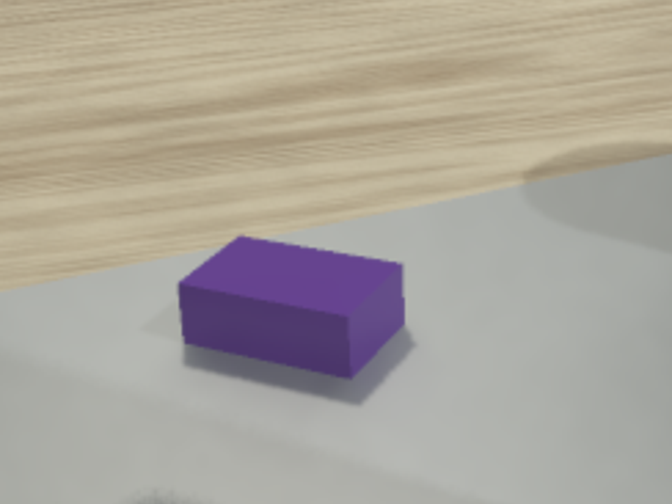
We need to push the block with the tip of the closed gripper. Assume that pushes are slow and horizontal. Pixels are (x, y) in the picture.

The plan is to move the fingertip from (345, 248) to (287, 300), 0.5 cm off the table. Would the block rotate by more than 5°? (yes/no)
yes
